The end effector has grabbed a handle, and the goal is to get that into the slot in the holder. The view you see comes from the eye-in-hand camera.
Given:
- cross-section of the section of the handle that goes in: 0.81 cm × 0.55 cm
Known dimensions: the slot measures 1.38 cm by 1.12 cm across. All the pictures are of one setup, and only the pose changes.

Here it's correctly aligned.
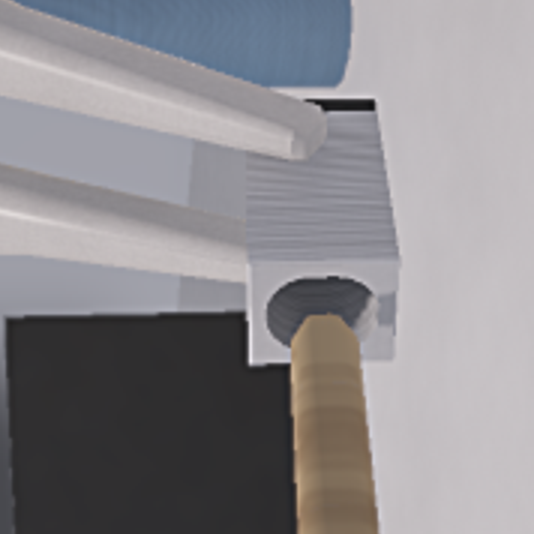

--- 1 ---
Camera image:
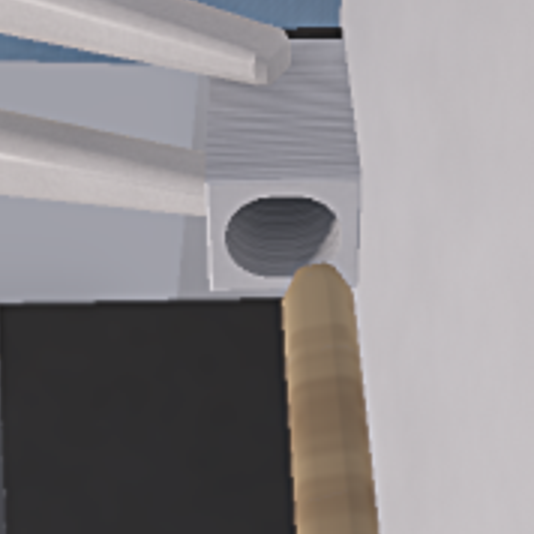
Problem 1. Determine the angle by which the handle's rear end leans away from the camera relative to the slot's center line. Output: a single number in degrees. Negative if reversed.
10
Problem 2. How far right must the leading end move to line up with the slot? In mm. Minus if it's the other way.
-3.5
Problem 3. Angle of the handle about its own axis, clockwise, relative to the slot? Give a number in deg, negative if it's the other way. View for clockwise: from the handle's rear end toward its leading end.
-12
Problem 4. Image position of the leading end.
[316, 274]
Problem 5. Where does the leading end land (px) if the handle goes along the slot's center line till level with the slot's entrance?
[313, 245]
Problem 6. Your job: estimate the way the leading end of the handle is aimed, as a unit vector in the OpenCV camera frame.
[-0.03, -0.77, 0.63]

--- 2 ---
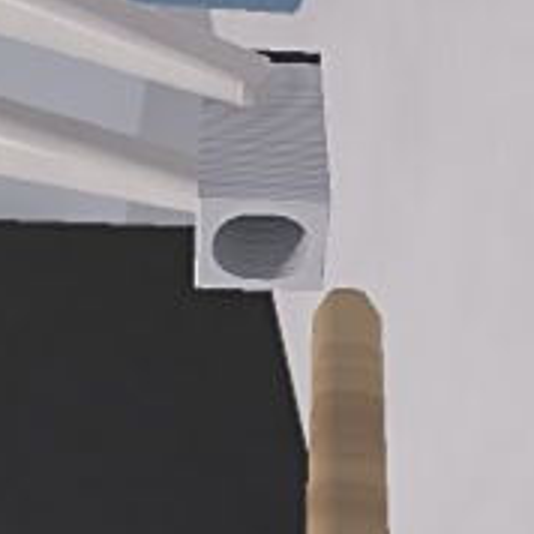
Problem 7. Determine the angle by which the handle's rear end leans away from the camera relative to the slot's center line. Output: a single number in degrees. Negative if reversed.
1
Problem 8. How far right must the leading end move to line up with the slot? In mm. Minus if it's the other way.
-10.4
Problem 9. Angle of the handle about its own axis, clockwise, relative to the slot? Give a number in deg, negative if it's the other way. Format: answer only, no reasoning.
1
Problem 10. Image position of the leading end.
[346, 298]
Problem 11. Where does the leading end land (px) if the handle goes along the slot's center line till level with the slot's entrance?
[336, 171]
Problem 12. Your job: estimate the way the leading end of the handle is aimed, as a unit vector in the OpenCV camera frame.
[0.05, -0.72, 0.69]

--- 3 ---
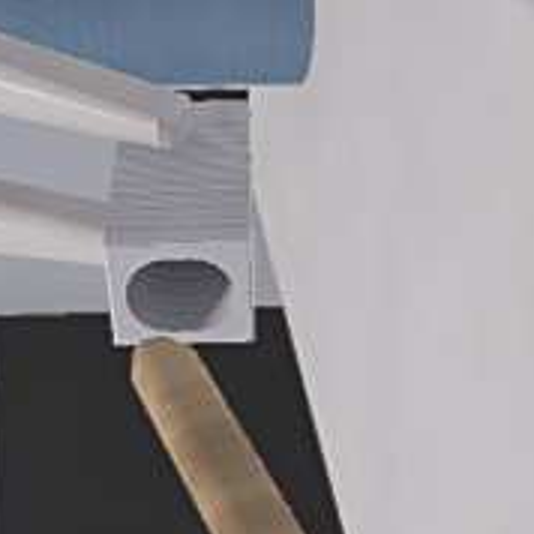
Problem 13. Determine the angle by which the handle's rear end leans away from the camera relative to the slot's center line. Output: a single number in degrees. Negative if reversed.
-3
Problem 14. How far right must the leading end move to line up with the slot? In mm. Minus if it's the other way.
2.7
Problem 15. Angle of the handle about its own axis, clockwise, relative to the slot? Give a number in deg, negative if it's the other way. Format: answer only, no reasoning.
2
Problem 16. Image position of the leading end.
[154, 348]
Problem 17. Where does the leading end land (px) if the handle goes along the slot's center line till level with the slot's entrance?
[158, 290]
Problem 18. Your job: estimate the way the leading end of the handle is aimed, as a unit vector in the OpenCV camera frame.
[-0.36, -0.60, 0.71]
